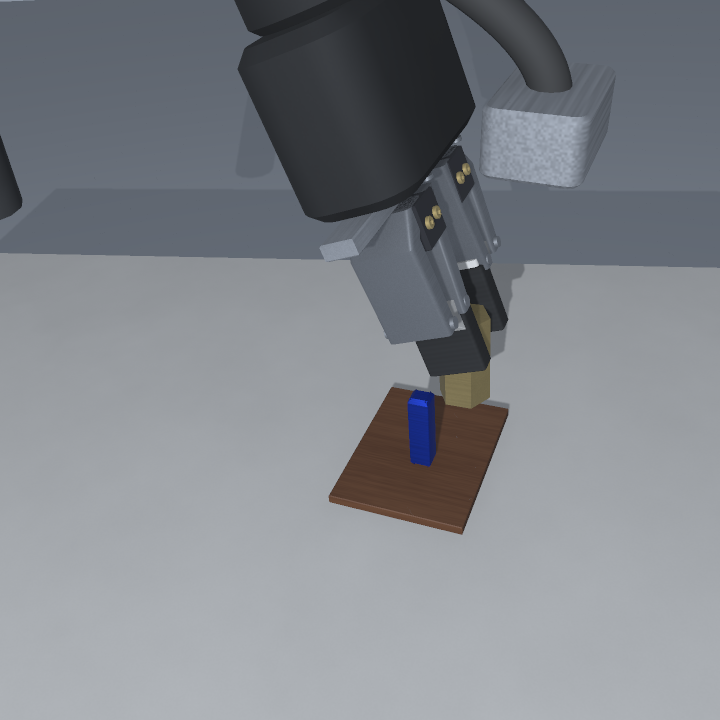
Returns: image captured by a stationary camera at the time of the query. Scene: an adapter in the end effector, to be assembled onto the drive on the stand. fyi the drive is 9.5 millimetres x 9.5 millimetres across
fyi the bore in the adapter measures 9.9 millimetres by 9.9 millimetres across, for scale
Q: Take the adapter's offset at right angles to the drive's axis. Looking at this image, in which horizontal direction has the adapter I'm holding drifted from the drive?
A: To the right.
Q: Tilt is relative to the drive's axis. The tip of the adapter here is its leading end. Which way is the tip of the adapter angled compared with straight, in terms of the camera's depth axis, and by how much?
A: Toward the camera, 2°
